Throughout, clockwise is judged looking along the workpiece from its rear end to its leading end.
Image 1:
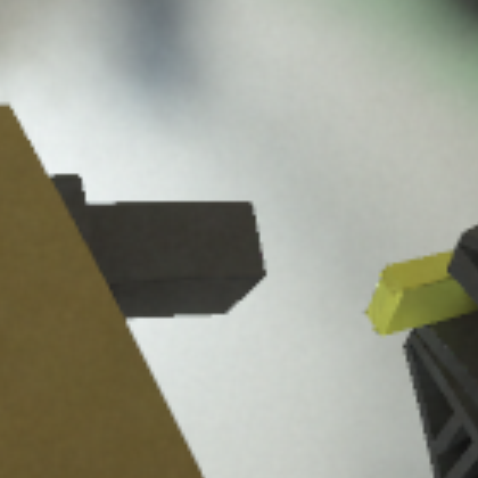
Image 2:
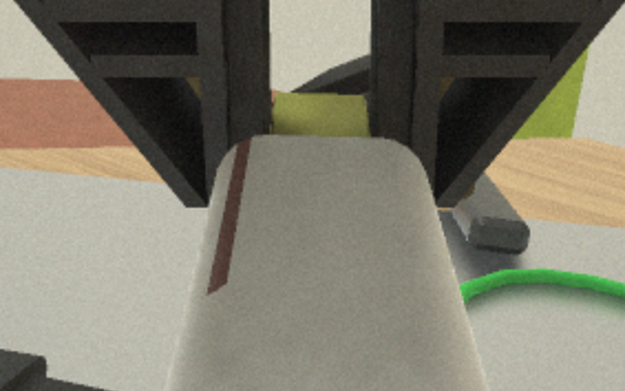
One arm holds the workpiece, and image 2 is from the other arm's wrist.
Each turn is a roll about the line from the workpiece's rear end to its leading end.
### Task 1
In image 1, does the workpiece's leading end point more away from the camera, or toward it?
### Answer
away
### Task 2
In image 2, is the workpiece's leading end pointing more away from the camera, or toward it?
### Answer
toward
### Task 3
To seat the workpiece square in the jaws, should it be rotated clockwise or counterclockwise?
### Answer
counterclockwise
